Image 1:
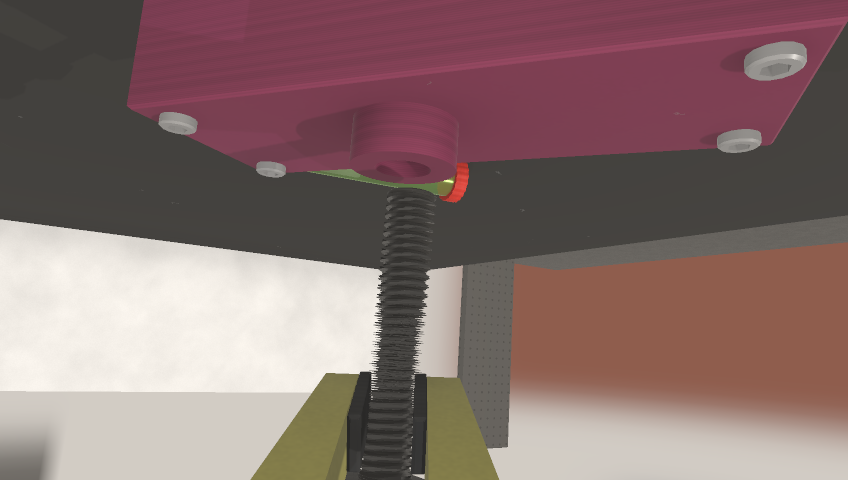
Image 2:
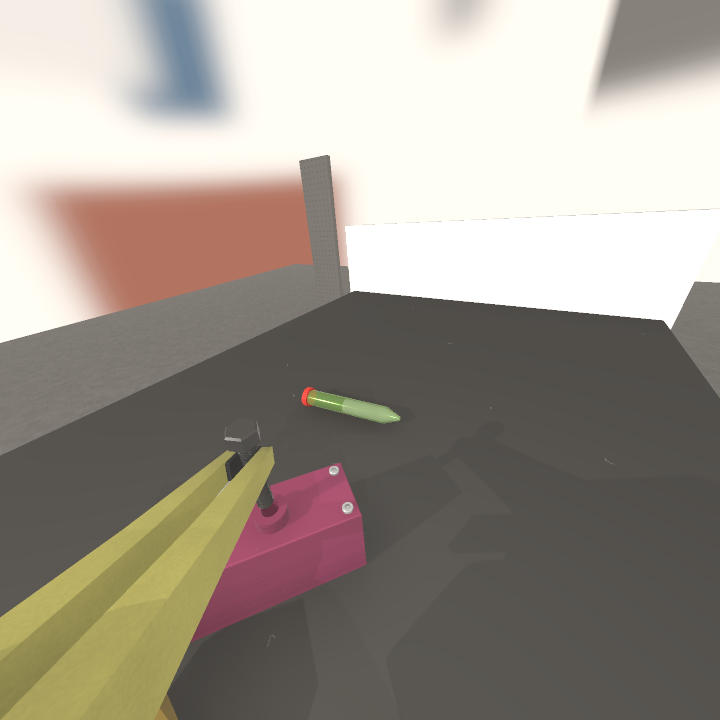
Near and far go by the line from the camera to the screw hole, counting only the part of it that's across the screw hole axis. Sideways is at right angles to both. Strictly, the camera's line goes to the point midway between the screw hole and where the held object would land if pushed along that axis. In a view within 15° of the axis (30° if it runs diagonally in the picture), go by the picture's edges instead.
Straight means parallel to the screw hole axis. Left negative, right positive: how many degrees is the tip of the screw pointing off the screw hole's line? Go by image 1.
2°

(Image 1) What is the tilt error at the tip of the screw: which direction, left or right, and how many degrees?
Right, 2°

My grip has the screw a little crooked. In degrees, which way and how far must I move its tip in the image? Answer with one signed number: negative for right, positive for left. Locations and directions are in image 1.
2°

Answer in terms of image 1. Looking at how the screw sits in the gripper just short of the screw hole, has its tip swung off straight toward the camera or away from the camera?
Its tip has swung 2° away from the camera.

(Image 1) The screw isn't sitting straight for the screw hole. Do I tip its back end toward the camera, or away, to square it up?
Away

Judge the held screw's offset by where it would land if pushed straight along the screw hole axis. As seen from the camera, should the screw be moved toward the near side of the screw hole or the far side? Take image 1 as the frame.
near

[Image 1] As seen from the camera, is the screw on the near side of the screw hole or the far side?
far

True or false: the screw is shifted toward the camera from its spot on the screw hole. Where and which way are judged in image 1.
False

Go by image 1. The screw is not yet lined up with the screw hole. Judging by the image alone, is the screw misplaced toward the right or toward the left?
Toward the right

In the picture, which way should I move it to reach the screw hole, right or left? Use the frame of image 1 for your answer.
left

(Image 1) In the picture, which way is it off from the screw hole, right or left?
right
